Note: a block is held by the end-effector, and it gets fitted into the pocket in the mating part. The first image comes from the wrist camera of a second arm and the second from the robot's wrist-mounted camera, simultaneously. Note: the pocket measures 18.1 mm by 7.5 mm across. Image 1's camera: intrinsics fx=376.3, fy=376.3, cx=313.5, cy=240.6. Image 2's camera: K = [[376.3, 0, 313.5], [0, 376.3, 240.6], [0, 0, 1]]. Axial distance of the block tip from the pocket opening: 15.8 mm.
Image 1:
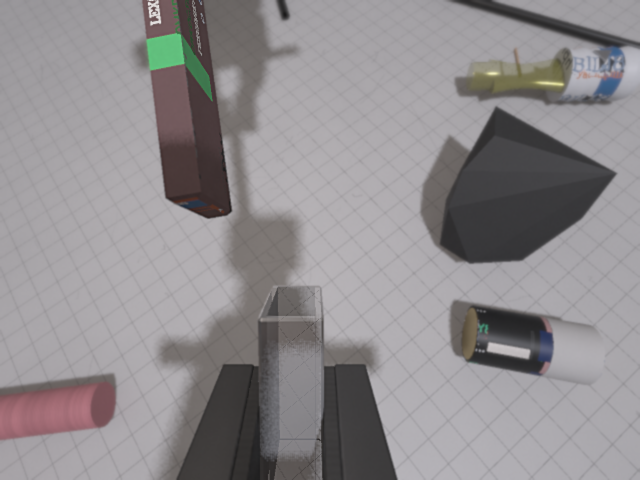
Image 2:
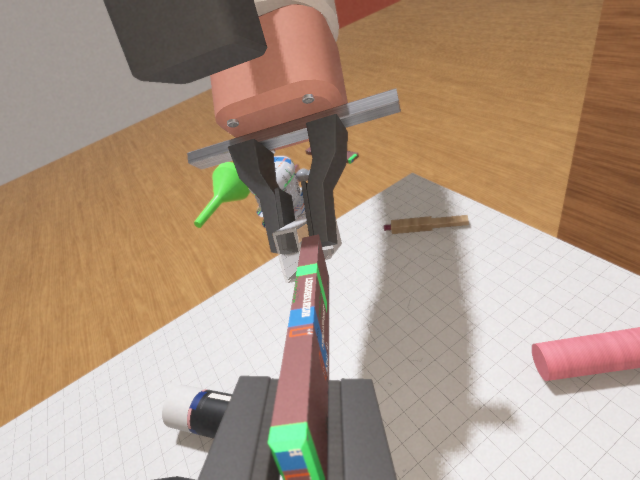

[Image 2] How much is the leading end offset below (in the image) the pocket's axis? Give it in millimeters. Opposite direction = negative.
-5.0
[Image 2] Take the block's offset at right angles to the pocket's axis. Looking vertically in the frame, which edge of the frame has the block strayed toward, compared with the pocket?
The top edge
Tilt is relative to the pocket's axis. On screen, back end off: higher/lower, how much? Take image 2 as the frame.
Lower, 11°
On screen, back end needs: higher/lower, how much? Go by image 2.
Higher, 11°
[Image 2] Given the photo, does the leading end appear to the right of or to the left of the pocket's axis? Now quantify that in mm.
14.3 mm right
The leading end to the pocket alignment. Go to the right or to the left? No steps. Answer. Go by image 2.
left
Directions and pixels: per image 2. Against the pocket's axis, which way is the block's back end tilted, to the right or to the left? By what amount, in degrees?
12° right
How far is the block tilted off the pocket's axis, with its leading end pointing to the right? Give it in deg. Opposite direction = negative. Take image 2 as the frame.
-12
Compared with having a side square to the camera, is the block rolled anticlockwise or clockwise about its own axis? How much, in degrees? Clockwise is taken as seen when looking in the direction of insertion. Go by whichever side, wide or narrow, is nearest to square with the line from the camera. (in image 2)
17° anticlockwise
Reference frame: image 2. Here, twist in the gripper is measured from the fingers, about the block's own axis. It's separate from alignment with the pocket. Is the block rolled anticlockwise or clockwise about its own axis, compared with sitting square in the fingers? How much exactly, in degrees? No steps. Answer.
13° anticlockwise
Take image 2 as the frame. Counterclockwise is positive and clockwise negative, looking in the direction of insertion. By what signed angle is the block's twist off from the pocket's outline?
-3°
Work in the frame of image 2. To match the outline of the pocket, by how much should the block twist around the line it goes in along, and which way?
Anticlockwise, 3°.
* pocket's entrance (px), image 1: (294, 299)
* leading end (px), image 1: (203, 210)
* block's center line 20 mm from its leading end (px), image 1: (189, 99)
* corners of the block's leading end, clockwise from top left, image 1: (173, 203), (198, 199), (227, 215), (207, 219)
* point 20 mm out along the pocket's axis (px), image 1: (293, 185)
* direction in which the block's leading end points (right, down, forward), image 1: [0.16, 0.98, -0.11]
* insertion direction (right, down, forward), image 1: [0.00, 0.99, 0.13]
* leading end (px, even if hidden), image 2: (316, 256)
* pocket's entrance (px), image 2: (290, 256)
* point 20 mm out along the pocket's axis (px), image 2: (271, 271)
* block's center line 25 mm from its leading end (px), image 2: (313, 297)
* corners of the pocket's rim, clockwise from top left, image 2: (275, 235), (293, 231), (305, 277), (287, 280)
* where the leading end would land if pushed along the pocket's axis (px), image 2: (326, 245)
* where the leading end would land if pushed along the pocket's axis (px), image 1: (207, 301)
